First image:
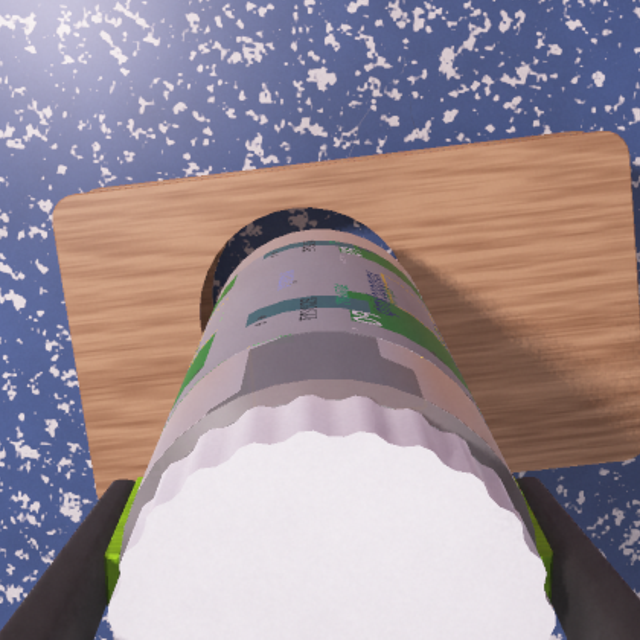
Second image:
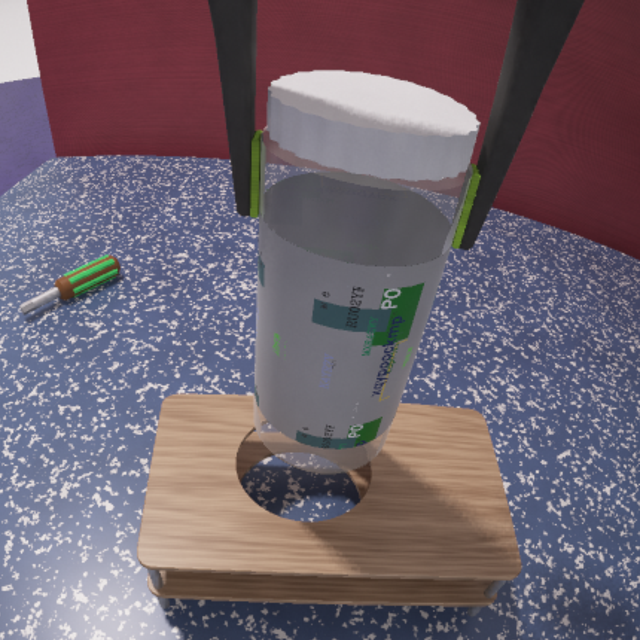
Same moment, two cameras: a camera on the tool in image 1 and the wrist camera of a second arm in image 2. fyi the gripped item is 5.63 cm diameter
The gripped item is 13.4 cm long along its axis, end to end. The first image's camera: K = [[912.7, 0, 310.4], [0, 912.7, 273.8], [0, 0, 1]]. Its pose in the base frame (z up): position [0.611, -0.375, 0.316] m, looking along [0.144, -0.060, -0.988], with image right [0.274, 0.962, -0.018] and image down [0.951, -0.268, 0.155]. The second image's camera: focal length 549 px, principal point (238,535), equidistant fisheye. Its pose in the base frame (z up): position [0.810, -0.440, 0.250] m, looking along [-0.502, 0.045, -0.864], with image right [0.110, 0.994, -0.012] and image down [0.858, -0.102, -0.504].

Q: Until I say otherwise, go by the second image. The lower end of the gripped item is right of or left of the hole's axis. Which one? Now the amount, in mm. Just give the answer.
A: Right, 4.3 mm
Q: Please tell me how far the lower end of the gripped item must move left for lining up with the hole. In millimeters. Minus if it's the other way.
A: +4.3
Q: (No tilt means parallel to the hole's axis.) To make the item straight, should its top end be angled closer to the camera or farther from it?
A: It should be angled farther from the camera.
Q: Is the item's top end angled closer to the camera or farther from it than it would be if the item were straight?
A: It's angled closer to the camera.
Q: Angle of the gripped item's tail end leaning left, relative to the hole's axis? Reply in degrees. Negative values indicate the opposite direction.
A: -1.2
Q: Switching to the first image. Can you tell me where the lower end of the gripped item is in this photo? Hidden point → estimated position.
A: (319,333)
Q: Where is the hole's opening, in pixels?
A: (305,314)
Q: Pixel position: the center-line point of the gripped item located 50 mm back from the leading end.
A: (322,398)
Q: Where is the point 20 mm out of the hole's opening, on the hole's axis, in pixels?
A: (304,328)
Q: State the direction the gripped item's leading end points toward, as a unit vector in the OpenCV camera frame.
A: [0.00, -0.21, 0.98]
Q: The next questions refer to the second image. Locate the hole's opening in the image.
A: (304,463)
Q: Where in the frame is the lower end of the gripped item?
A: (321,420)
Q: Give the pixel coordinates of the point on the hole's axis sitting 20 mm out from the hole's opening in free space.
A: (308,434)
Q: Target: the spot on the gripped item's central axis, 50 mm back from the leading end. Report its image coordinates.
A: (337,331)
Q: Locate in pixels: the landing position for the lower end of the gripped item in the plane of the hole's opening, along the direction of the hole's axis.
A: (314,463)
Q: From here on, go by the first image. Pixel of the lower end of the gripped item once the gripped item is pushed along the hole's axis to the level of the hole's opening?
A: (320,311)
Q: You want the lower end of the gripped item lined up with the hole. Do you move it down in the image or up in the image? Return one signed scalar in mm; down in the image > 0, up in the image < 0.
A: +0.7
